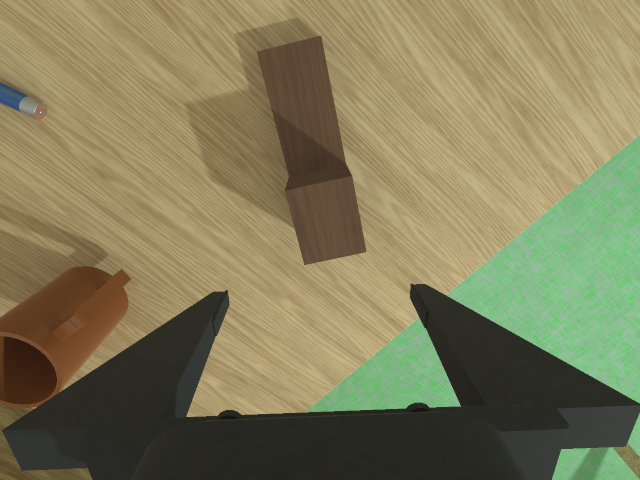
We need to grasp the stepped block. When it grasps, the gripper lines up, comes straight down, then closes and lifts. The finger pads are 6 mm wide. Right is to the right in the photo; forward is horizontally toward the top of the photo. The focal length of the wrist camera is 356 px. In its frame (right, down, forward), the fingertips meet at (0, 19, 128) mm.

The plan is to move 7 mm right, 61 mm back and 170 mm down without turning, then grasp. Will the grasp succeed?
No

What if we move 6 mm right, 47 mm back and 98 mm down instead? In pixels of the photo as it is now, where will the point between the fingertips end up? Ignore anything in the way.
(326, 279)

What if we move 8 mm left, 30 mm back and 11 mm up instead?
(298, 382)
